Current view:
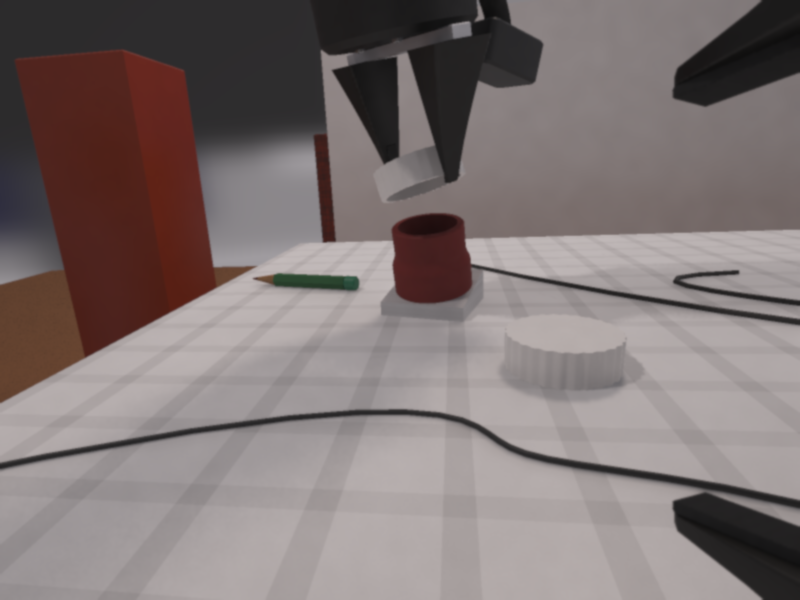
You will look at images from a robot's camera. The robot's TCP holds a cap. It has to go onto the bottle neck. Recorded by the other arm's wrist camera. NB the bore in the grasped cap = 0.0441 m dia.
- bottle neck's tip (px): [427, 224]
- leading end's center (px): [423, 188]
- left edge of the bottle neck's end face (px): [392, 228]
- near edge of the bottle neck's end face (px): [428, 236]
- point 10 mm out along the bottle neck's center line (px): [425, 207]
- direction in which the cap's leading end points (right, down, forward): [0.31, 0.95, 0.05]
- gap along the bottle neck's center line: 22 mm
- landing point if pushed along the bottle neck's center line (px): [427, 225]

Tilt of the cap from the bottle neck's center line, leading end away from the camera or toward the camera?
toward

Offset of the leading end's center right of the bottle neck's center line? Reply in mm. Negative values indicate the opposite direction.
0

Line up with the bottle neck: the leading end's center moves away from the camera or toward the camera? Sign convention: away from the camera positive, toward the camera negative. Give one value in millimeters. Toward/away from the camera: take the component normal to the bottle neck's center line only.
3

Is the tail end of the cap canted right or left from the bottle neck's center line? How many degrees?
left, 12°
